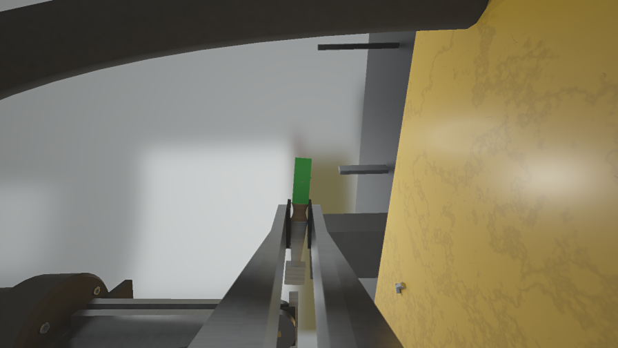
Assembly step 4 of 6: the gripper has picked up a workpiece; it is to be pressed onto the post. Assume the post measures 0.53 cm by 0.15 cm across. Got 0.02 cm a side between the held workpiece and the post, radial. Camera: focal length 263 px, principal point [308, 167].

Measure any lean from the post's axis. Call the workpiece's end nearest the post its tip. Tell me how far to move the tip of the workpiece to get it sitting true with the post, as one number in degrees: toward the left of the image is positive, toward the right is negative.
-3°

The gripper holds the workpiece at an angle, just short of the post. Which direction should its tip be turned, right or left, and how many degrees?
Right, 3 degrees

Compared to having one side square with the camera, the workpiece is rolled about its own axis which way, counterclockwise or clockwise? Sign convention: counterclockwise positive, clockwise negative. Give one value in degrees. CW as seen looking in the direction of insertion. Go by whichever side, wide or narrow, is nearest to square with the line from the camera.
1

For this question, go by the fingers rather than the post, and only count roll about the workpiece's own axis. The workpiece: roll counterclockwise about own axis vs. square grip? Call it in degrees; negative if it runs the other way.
0
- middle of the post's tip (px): [293, 291]
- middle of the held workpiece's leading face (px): [294, 281]
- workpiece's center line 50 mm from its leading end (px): [300, 195]
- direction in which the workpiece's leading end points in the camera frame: [-0.07, 0.99, 0.08]
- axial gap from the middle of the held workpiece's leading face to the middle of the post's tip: 6.6 mm
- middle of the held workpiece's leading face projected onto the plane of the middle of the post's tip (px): [294, 292]
